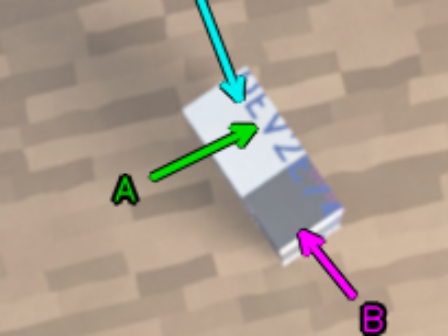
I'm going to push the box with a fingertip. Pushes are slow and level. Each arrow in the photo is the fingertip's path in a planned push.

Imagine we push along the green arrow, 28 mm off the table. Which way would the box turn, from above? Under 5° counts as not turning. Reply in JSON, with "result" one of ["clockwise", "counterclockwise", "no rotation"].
{"result": "clockwise"}
